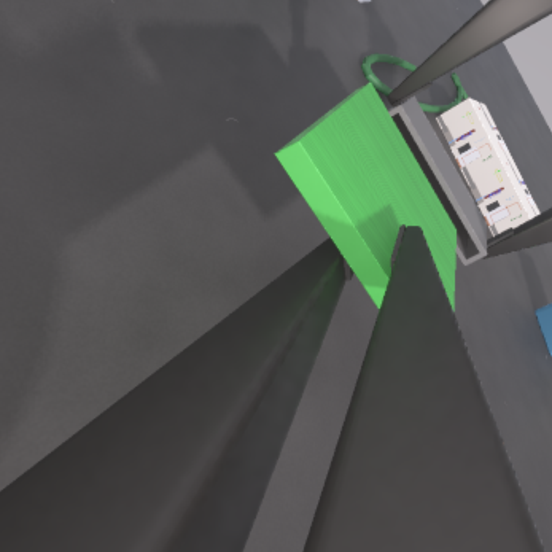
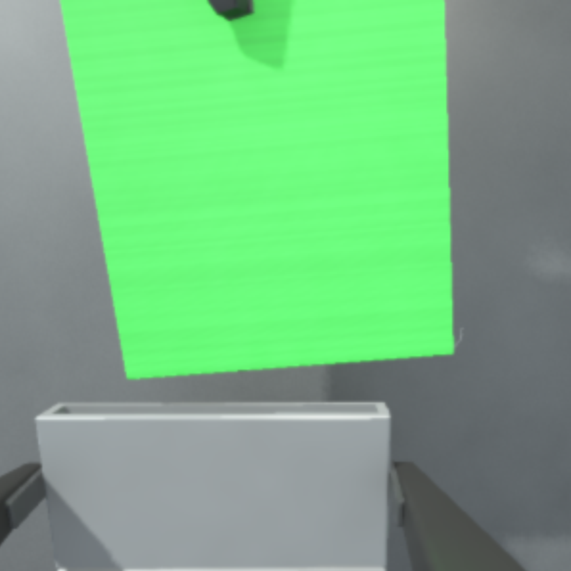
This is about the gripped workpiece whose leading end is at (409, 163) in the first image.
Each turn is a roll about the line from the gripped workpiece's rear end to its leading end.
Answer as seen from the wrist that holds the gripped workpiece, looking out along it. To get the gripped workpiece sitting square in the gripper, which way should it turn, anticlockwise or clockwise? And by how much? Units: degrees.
27.2 degrees clockwise
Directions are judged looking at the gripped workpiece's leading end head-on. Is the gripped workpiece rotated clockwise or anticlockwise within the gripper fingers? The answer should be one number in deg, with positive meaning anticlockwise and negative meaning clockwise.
-27.2
